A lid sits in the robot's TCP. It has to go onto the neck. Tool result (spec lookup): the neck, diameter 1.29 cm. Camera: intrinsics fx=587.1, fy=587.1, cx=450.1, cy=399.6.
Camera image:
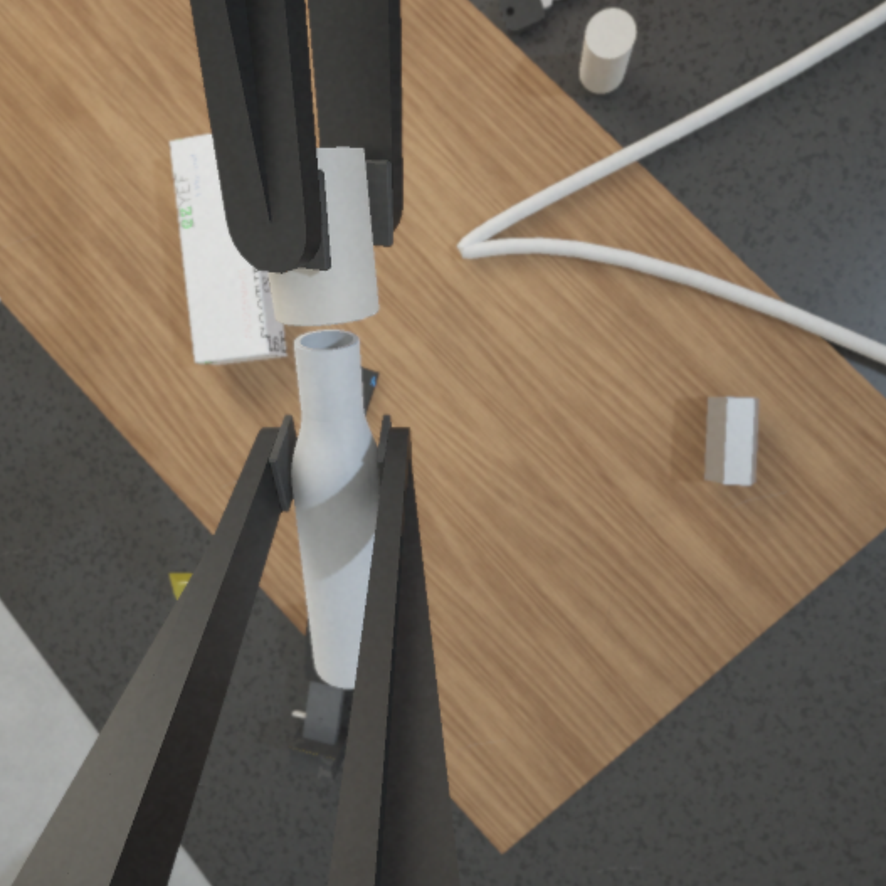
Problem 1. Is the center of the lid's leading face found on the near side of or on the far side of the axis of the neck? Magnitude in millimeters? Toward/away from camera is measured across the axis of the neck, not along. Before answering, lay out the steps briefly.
Leading end at [328, 314], neck at [326, 339]
Gap along the axis ≈ 6.3 mm
Pushed straight on, it lands at [330, 345]
Its miss has a component of 5.6 px to the near side
Scale that way ≈ 1.72 px/mm
Offset = 5.6 / 1.72 = 3.3 mm
=> Near side, 3.3 mm
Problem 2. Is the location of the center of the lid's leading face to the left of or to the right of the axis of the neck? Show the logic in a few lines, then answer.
Leading end at [328, 314], neck at [326, 339]
Gap along the axis ≈ 6.3 mm
Pushed straight on, it lands at [330, 345]
Its miss has a component of 3.4 px right
Scale that way ≈ 5.12 px/mm
Offset = 3.4 / 5.12 = 0.7 mm
=> Right
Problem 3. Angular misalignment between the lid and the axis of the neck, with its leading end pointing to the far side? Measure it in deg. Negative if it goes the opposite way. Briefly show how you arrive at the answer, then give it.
If it were straight, the lid would be seen about 73° from end-on
It's seen about 78° from end-on
Its tail end leans 78 - 73 = 5° to the far side, so its leading end points to the near side
=> -5
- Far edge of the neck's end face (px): [326, 329]
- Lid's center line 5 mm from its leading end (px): [324, 288]
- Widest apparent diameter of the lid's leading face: 104 px
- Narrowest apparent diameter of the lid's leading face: 21 px
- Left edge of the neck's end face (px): [293, 341]
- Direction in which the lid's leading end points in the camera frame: [0.05, 0.93, 0.35]
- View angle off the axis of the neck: 70°
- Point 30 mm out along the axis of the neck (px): [313, 181]
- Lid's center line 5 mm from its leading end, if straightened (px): [325, 288]
